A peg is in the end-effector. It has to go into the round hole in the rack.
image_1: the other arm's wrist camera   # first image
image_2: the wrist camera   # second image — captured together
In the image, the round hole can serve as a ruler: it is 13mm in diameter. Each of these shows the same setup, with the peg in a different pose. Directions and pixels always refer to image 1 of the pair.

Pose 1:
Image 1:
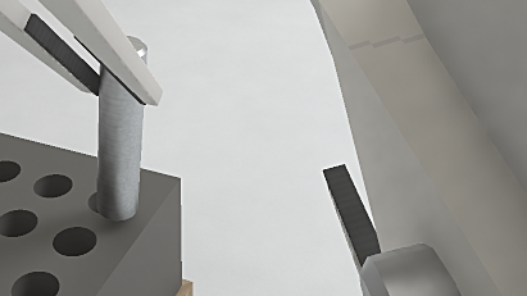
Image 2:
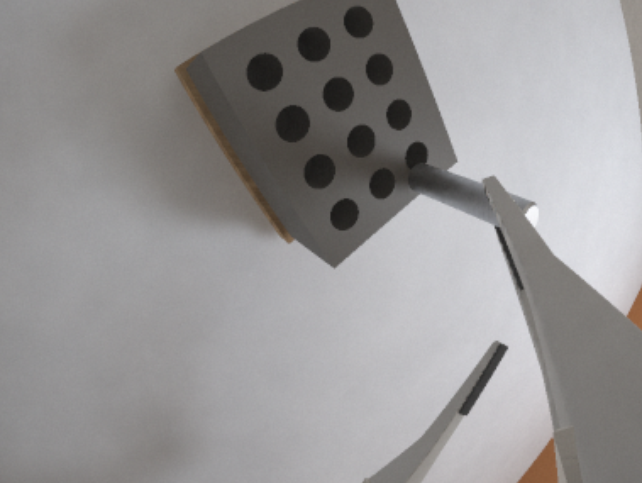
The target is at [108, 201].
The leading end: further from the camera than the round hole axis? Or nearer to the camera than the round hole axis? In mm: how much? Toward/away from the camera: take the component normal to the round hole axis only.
Nearer, 8 mm
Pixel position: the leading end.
[117, 209]
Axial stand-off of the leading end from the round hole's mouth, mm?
3 mm

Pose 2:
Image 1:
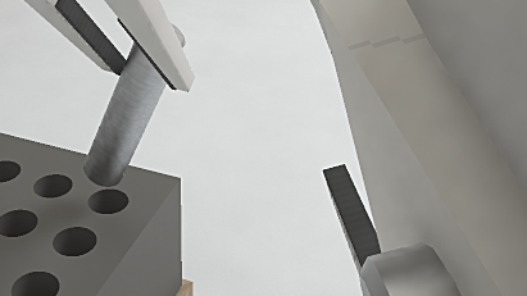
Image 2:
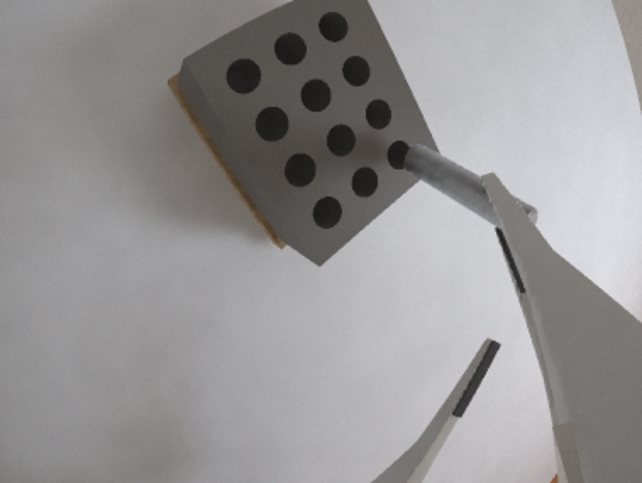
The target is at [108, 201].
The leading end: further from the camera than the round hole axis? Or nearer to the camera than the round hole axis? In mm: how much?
Nearer, 1 mm
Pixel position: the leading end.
[102, 172]
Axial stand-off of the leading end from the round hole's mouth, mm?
12 mm

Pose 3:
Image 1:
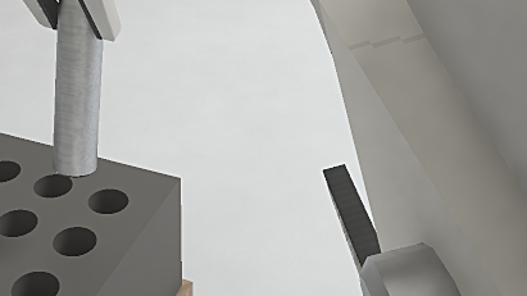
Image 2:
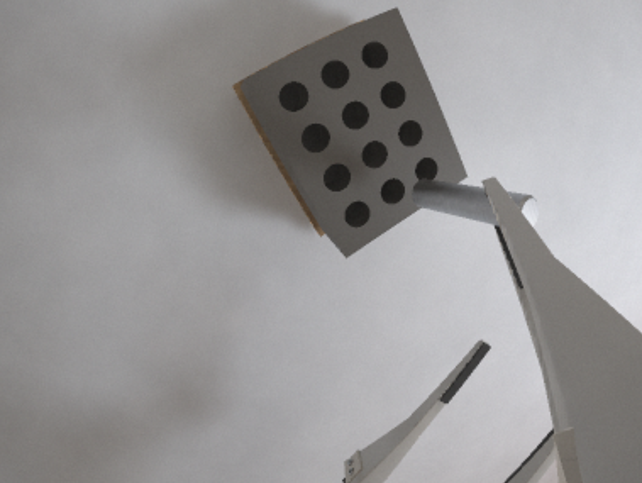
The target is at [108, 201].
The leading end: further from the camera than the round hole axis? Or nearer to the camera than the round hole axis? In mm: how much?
Nearer, 12 mm
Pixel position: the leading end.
[74, 169]
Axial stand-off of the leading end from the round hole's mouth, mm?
22 mm

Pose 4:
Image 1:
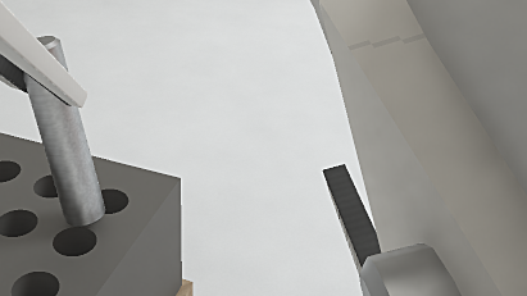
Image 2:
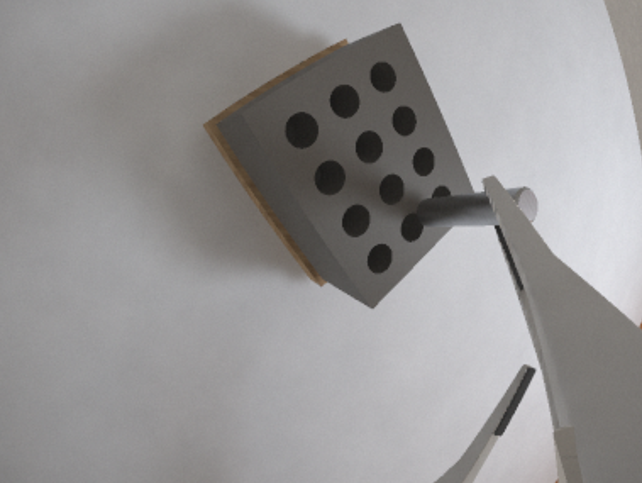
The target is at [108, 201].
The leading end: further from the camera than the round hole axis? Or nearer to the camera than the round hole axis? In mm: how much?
Nearer, 9 mm
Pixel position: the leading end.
[86, 217]
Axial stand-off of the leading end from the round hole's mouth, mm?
2 mm

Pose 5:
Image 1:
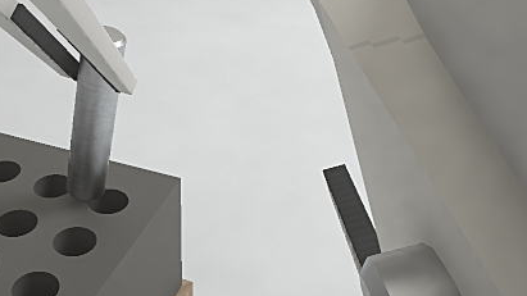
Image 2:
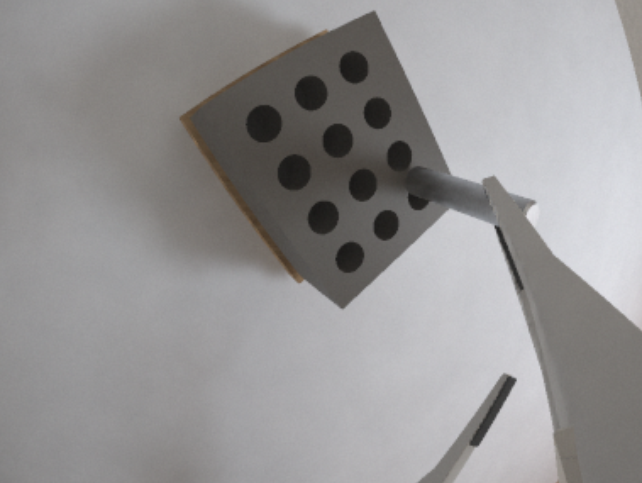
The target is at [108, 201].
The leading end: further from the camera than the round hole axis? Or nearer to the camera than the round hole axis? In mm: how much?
Further, 5 mm
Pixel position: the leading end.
[85, 190]
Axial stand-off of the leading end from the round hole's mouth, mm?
2 mm

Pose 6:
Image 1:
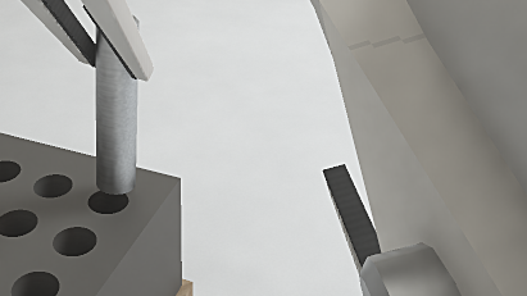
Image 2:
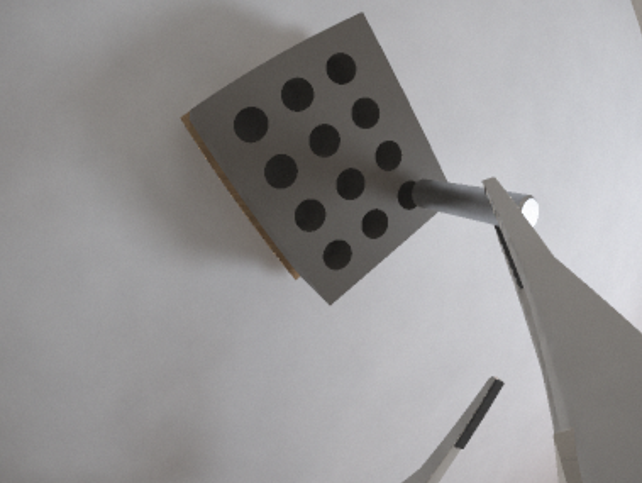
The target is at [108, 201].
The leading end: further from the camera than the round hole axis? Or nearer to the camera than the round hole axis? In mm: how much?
Further, 3 mm
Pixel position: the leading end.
[116, 185]
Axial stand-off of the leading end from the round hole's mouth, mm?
4 mm
